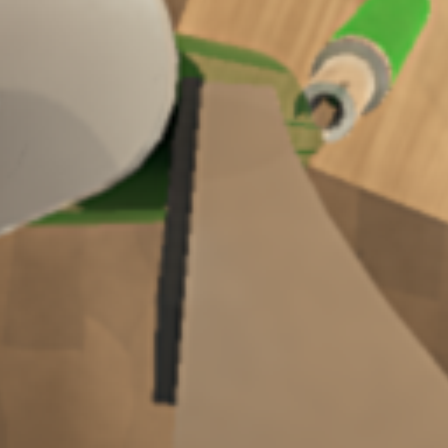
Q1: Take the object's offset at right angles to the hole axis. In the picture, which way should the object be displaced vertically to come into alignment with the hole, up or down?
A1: Up
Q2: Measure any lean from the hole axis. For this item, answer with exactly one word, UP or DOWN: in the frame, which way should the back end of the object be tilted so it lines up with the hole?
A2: DOWN
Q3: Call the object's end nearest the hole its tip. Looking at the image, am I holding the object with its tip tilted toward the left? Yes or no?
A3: No
